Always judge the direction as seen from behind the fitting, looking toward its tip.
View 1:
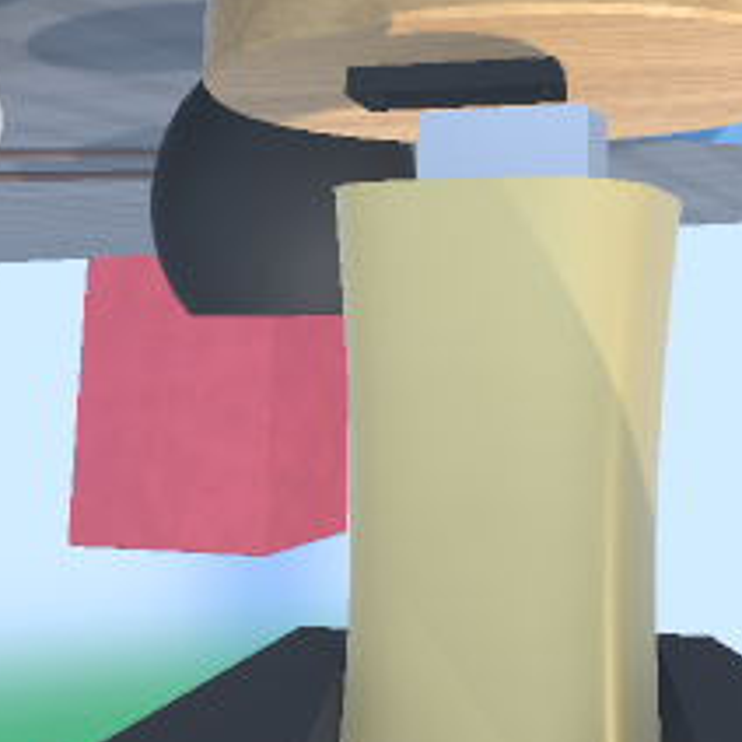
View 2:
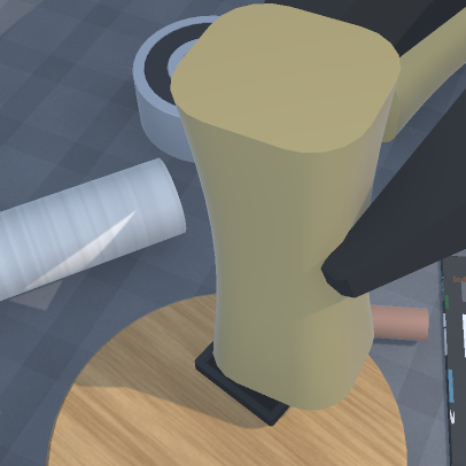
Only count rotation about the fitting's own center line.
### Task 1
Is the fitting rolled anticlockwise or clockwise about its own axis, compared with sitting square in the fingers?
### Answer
Anticlockwise
